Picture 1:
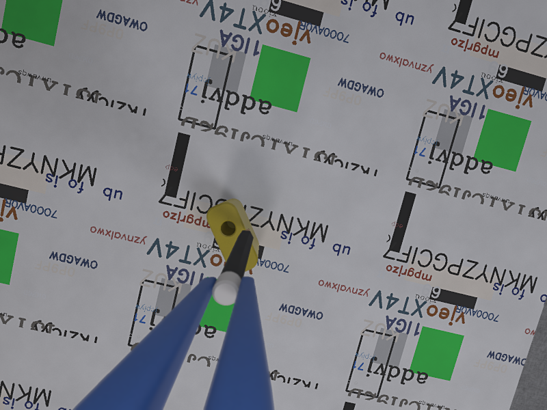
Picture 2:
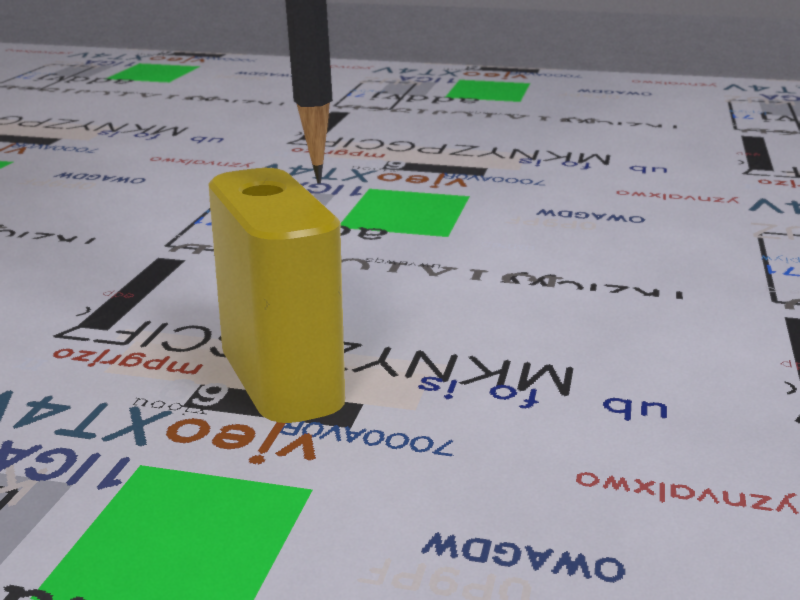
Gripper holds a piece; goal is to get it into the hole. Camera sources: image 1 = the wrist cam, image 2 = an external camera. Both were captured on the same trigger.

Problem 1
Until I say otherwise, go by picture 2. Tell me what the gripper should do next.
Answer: Swing the piece's tail end 2 degrees right and 4 degrees away from the camera, pivoting on its leading end. Move the piece 15.4 mm left and 1.8 mm away from the camera. Then push it straight in.
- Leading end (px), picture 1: (248, 229)
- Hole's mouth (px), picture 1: (228, 228)
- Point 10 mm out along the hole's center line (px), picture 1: (226, 230)
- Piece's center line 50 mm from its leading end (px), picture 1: (241, 249)
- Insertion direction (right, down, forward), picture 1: [-0.04, -0.09, 1.00]
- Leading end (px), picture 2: (319, 183)
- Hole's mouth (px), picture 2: (262, 188)
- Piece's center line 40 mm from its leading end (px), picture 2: (308, 35)
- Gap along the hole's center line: 1.5 mm
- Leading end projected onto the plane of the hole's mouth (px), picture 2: (319, 188)
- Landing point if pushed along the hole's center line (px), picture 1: (248, 228)
